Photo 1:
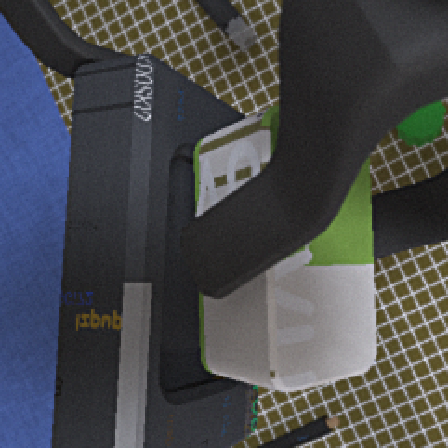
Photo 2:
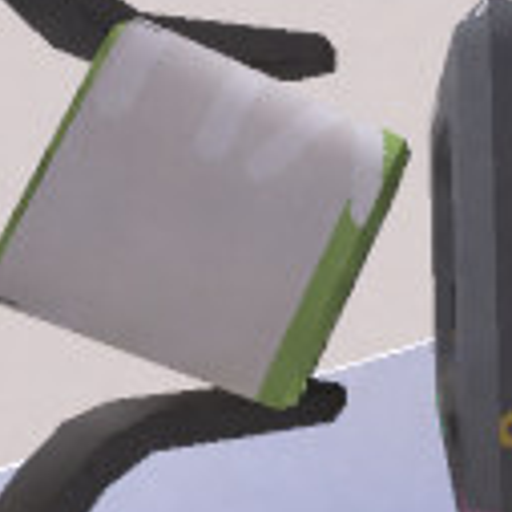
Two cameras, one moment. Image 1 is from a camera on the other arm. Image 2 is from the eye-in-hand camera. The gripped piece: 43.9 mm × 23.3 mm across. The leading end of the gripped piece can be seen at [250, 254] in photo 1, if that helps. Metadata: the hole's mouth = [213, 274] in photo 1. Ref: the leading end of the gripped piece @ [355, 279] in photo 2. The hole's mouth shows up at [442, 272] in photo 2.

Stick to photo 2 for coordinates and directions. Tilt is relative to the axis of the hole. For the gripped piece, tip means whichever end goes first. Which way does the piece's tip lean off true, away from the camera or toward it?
Away
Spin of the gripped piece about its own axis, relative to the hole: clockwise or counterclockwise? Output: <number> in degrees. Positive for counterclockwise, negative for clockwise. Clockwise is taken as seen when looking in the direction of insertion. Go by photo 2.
+5
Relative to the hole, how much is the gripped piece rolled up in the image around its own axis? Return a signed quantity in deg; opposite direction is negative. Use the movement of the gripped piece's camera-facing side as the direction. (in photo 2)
+5
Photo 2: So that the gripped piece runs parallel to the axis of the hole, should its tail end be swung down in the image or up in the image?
down
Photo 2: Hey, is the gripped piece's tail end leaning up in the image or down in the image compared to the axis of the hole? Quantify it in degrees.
up, 25 degrees
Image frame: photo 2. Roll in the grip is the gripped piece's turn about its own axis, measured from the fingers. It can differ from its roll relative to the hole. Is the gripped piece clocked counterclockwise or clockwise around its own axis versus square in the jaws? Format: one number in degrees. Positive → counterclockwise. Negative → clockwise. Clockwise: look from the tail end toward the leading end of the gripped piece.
+4
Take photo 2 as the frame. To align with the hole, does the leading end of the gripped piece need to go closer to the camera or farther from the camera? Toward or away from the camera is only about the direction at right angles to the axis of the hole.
farther
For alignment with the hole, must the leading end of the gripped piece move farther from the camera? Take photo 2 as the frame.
yes
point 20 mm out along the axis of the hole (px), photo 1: [302, 275]
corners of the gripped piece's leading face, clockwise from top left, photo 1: [195, 139], [290, 156], [297, 353], [203, 371]
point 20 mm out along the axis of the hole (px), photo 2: [231, 280]
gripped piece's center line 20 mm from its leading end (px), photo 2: [147, 192]
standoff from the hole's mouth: 8 mm
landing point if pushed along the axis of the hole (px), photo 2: [444, 276]
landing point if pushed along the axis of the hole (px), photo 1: [214, 255]
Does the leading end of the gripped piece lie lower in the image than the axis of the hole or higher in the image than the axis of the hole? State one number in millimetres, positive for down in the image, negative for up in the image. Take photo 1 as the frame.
-4
